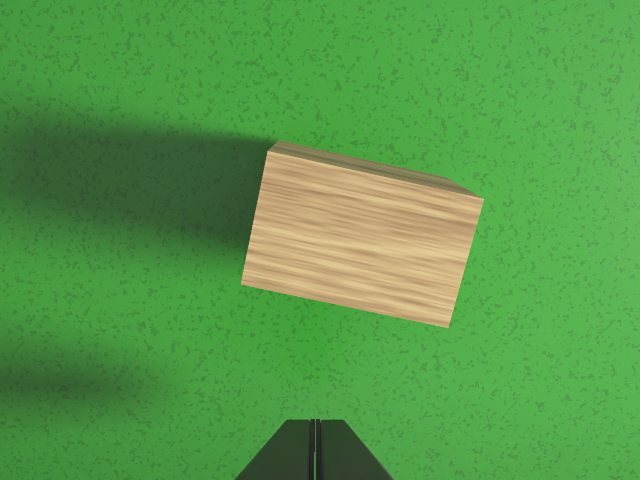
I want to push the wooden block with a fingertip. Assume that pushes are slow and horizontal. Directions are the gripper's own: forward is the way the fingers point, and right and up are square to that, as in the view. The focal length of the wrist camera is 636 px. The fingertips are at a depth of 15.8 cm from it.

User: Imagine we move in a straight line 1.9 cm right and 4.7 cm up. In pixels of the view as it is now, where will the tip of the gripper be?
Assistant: (395, 257)

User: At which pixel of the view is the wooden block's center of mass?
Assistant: (355, 224)

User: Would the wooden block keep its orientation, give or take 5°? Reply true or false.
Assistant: false

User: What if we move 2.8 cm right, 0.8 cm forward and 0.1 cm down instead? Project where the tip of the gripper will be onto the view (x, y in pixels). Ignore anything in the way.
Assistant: (422, 431)

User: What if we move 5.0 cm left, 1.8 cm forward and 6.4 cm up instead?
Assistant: (122, 174)

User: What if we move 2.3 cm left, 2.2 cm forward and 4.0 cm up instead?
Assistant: (229, 264)

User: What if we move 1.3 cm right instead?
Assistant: (366, 442)

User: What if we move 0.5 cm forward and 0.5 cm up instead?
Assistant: (315, 412)
